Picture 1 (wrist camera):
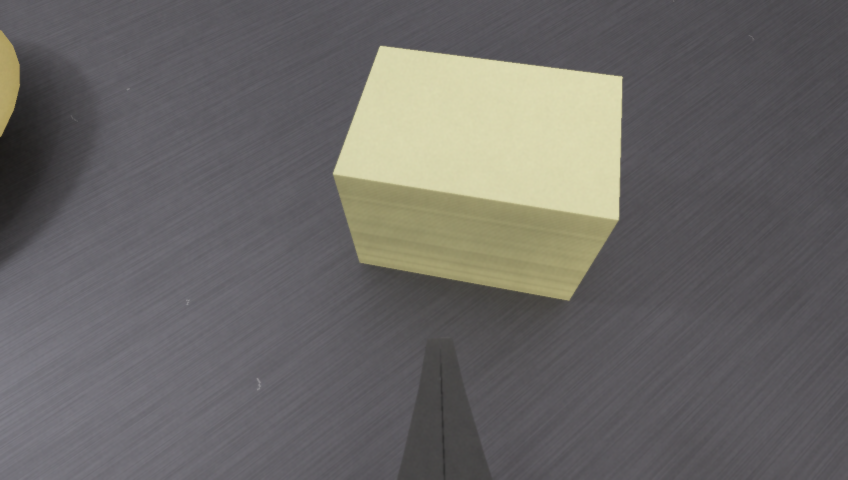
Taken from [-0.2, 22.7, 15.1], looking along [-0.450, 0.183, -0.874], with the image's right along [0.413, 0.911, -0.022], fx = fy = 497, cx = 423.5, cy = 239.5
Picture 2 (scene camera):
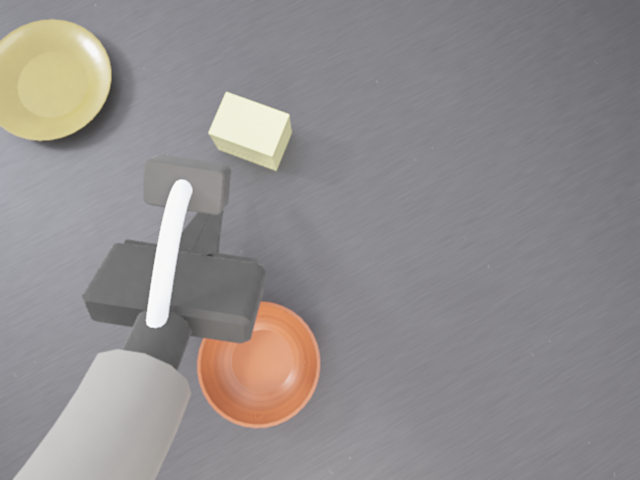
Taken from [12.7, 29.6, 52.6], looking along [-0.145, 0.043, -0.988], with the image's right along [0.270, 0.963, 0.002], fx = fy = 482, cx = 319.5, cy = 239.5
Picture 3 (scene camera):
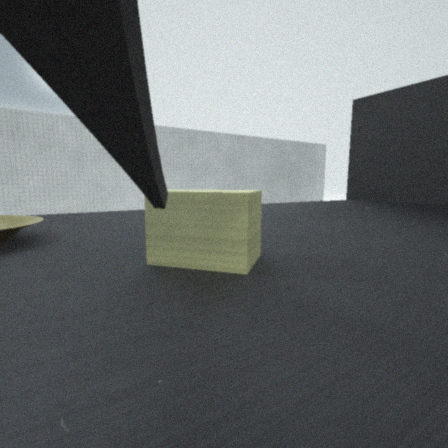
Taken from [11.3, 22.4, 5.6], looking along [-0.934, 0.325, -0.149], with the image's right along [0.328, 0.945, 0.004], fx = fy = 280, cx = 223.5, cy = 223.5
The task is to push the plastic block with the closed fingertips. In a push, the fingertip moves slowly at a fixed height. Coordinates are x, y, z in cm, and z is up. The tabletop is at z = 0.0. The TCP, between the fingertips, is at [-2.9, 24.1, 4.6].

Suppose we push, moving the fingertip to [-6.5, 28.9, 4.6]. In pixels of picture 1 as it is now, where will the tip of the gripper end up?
[545, 157]

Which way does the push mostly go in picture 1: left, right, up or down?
up

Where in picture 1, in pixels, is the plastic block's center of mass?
[478, 178]

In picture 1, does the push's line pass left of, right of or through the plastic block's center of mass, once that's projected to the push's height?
Right of it

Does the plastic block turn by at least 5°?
Yes
